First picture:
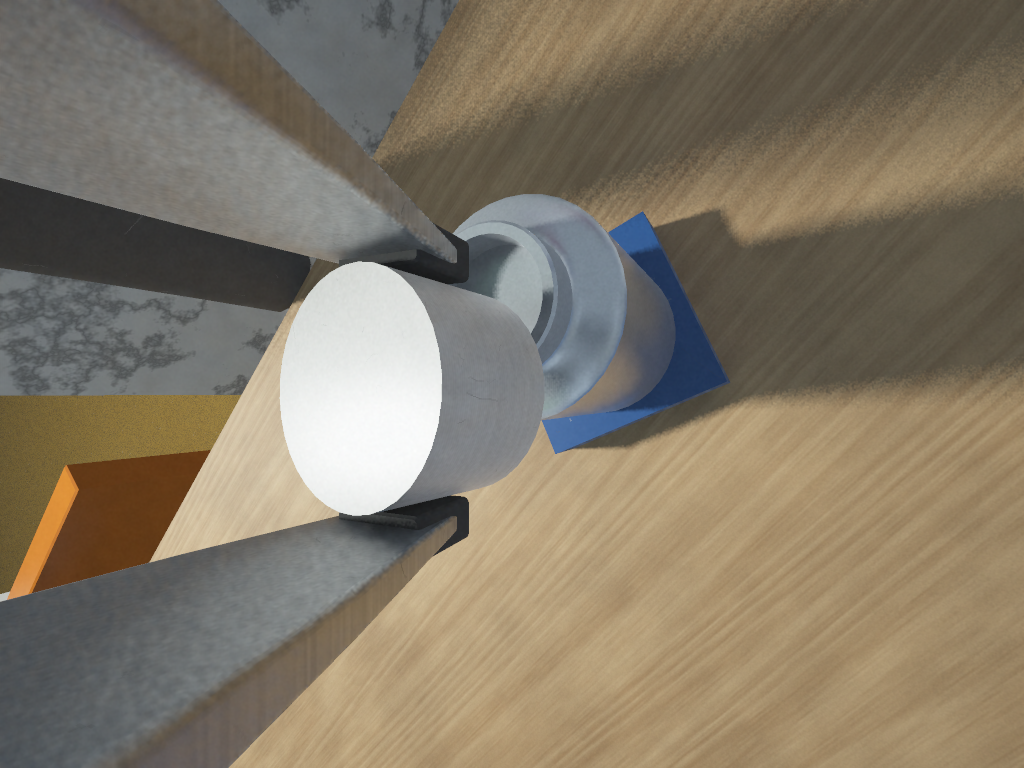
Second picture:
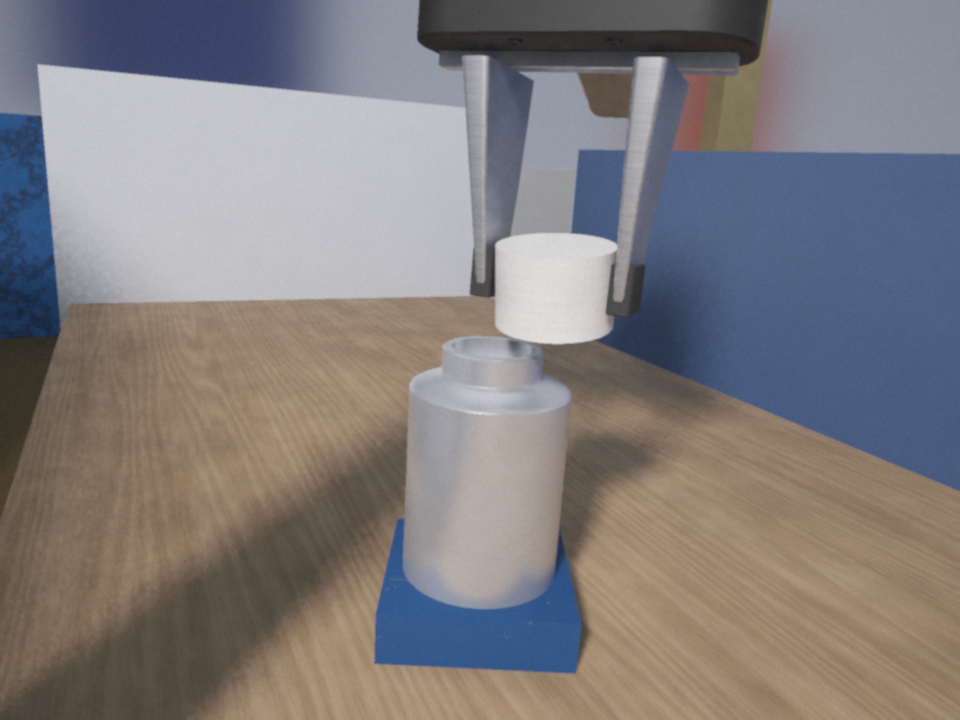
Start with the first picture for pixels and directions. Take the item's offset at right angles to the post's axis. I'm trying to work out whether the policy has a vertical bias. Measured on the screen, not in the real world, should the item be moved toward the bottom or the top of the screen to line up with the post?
Top
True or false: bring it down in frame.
False
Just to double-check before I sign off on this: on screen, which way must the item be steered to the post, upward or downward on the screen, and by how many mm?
Upward, 22.8 mm
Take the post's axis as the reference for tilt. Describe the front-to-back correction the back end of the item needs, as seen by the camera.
Leaning toward the camera
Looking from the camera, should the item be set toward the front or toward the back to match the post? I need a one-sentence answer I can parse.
It should be set toward the back.
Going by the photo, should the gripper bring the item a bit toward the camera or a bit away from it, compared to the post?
A bit away from the camera, 6.2 mm.
